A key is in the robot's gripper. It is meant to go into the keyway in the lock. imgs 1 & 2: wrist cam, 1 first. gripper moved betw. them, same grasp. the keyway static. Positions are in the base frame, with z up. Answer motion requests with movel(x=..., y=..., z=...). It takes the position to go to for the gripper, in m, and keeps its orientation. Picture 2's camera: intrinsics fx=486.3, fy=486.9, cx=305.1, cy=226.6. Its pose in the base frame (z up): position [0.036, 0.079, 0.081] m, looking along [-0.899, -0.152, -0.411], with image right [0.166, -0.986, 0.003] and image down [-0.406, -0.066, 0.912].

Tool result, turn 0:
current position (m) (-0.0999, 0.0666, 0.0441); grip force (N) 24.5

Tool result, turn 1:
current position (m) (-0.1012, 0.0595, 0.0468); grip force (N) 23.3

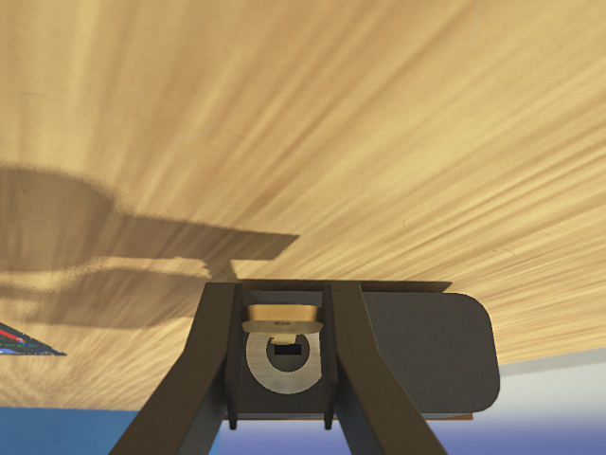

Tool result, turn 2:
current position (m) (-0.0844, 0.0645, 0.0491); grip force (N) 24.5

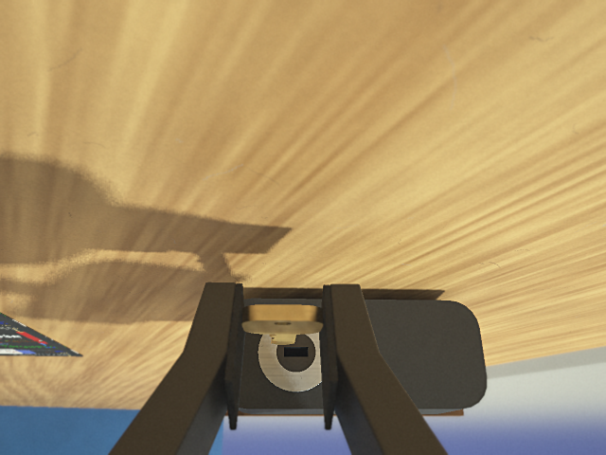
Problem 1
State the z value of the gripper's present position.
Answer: 0.0491 m
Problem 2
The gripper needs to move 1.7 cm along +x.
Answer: movel(x=-0.0674, y=0.0645, z=0.0491)
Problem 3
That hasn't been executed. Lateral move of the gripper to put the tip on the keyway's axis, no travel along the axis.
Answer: movel(x=-0.0838, y=0.0595, z=0.0493)
